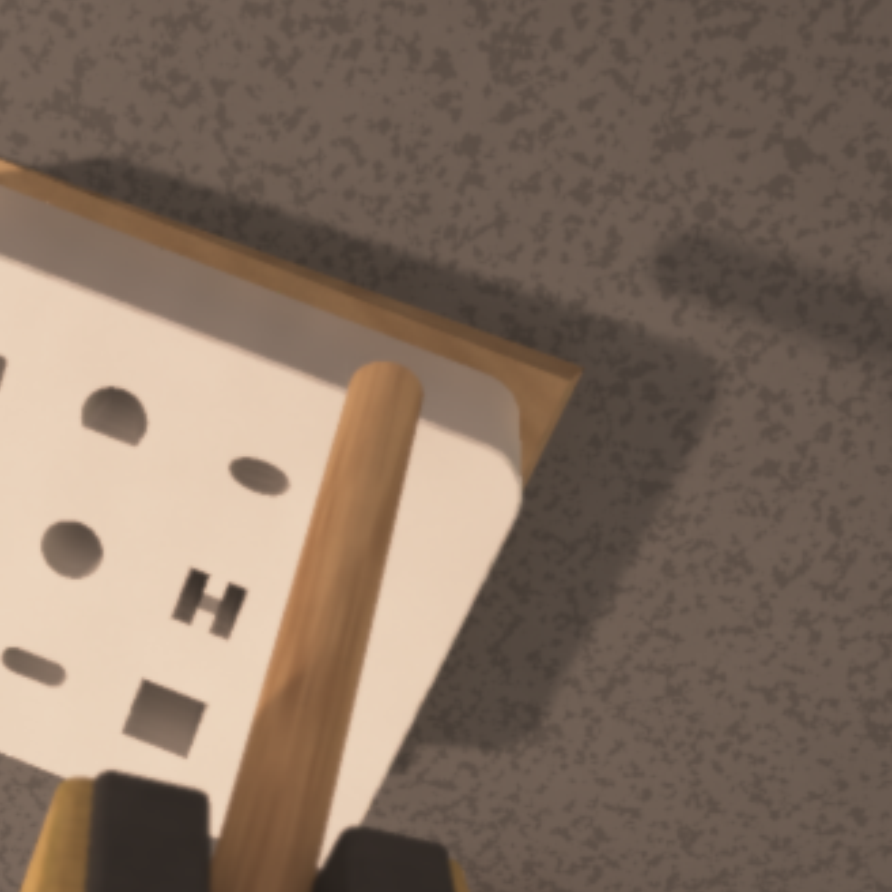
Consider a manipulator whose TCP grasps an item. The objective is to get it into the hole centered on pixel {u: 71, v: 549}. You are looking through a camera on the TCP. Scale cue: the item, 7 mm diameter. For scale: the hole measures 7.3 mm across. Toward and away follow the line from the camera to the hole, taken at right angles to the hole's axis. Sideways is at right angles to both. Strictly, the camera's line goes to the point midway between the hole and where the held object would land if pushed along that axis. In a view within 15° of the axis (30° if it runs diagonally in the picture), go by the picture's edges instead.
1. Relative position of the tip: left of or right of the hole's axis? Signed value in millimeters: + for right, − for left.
22

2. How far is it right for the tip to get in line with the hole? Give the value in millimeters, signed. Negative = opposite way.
-22

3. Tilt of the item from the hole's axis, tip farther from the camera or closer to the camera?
Closer

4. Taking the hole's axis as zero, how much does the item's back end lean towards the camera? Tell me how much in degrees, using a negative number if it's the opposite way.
-17.4

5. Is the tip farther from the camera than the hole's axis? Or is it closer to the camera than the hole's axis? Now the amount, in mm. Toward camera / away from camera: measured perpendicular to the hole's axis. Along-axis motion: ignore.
36 mm closer

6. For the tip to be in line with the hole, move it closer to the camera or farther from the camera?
Farther

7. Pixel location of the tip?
(386, 392)

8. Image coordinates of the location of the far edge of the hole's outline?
(60, 575)

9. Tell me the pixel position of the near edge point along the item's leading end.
(402, 365)

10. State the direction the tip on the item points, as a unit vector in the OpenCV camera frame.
[0.25, -0.69, 0.68]

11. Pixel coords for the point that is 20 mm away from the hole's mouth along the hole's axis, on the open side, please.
(18, 633)

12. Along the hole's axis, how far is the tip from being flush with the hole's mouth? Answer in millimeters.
11 mm

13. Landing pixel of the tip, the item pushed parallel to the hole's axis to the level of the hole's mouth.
(393, 357)

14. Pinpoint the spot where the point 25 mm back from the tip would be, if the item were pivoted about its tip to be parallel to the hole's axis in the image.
(363, 495)

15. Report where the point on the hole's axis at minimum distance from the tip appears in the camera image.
(43, 594)

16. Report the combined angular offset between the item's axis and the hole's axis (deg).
17.7
